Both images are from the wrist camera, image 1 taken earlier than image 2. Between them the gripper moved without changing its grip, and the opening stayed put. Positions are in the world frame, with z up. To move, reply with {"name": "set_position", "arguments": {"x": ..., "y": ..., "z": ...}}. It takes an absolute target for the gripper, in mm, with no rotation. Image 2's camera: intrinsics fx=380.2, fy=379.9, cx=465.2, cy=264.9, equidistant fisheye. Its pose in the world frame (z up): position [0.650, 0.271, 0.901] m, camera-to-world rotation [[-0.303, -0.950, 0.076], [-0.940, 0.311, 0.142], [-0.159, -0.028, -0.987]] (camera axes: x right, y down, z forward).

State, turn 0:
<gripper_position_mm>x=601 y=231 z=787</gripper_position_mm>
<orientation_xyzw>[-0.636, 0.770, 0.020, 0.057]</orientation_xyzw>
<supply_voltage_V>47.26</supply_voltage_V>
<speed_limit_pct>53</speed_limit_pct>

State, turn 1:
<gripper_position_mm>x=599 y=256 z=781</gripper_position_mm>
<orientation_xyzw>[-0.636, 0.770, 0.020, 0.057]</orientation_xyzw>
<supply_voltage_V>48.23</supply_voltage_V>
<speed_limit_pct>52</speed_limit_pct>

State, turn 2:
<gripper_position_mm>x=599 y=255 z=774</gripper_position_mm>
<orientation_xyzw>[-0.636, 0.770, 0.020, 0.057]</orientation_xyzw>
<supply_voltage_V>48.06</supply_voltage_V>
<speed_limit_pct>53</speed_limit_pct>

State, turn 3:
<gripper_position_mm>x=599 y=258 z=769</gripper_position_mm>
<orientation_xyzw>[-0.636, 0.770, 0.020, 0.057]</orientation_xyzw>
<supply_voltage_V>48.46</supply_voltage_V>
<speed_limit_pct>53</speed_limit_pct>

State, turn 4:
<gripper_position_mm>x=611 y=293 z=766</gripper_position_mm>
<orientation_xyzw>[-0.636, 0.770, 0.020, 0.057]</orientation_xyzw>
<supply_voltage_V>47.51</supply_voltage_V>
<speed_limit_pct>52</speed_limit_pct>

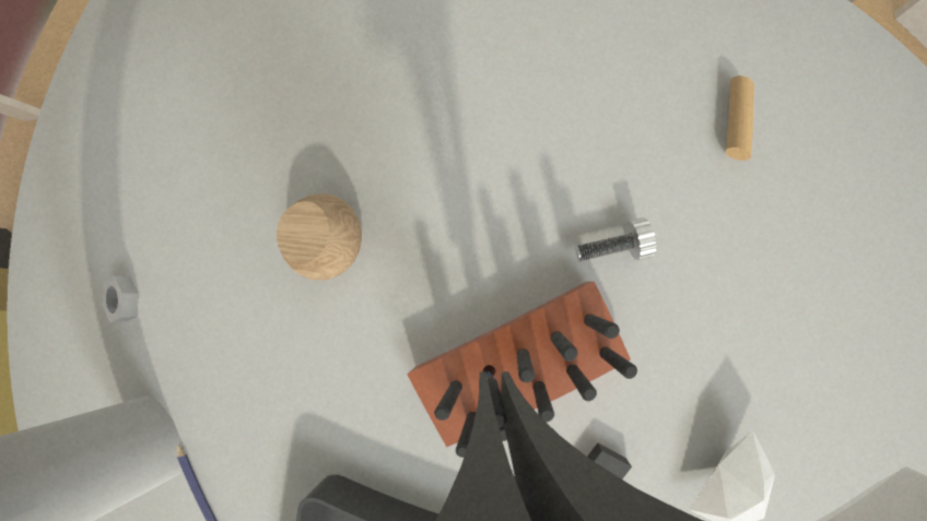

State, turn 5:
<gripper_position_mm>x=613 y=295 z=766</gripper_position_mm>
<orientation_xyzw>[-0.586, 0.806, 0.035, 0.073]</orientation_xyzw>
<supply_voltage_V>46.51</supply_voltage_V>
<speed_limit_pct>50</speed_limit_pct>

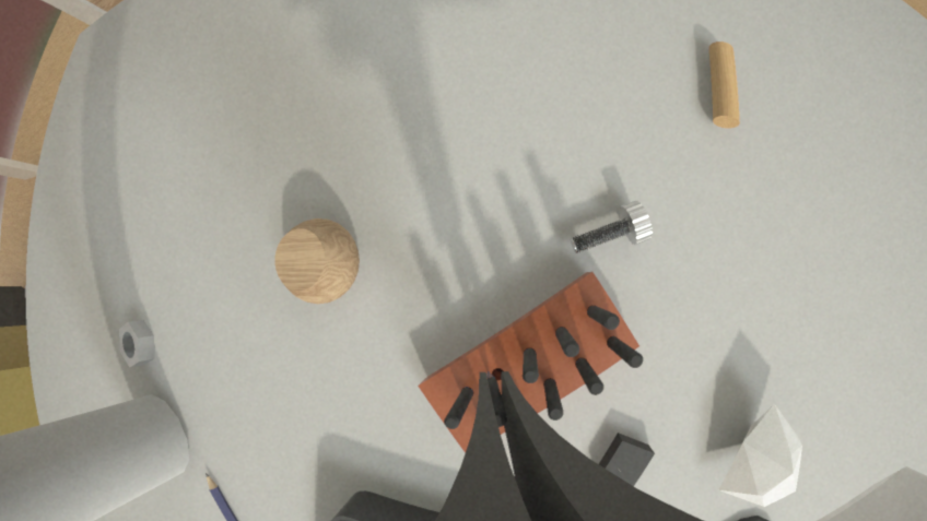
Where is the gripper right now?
x=613 y=295 z=766
